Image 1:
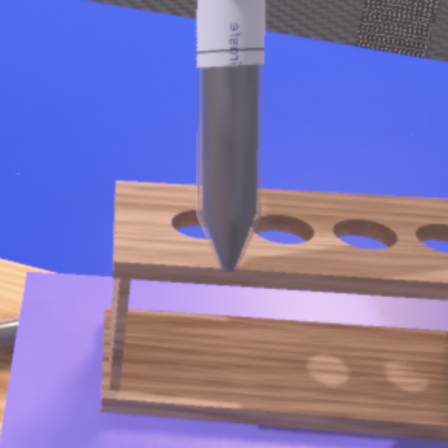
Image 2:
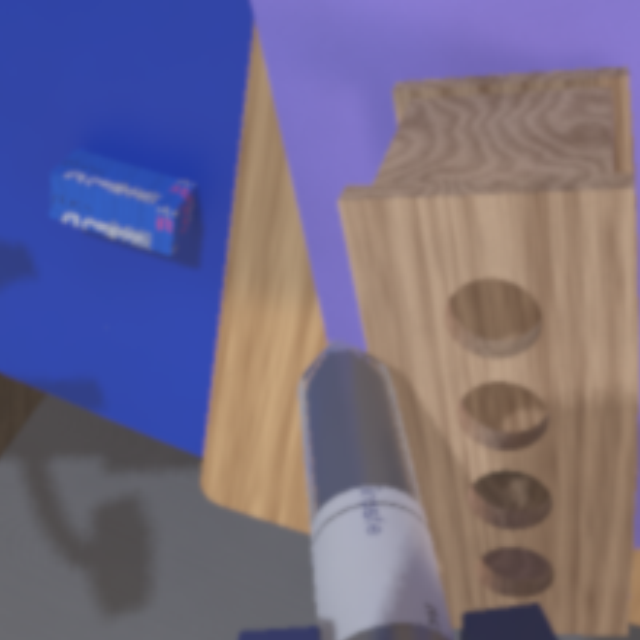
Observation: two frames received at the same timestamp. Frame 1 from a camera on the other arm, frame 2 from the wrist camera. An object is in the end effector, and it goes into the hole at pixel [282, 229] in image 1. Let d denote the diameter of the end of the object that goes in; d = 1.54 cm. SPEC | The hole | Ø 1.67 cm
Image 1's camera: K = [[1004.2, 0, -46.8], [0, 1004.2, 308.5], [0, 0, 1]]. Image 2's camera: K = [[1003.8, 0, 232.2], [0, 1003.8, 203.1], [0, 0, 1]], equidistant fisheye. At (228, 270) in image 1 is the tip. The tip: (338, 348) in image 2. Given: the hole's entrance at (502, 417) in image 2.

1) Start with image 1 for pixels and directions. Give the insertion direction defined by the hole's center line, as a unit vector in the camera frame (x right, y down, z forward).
[0.01, 0.83, 0.55]

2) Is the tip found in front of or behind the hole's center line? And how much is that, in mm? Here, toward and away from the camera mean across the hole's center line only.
in front, 30 mm

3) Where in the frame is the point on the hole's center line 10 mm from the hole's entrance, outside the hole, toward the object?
(289, 196)

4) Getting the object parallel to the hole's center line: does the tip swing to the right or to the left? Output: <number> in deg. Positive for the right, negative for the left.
-8.9

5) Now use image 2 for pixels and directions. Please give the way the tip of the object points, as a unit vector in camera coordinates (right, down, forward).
[0.01, -0.36, 0.93]

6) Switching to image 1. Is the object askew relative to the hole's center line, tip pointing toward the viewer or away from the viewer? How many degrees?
toward, 19.2°

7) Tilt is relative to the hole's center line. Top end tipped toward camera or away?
away

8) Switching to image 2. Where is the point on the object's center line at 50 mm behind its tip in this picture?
(368, 531)

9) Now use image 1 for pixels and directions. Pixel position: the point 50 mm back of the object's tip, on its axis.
(230, 66)

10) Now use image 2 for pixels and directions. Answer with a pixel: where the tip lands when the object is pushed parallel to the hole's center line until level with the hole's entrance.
(341, 341)

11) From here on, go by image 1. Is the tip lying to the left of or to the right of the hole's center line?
left

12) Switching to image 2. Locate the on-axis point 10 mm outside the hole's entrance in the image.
(495, 455)

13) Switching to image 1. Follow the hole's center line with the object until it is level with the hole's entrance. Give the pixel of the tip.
(227, 277)

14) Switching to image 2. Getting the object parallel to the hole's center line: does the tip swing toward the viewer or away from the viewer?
toward

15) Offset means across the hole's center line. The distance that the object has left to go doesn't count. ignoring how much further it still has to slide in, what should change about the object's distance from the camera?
make it farther

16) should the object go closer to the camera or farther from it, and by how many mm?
farther from the camera, 7 mm
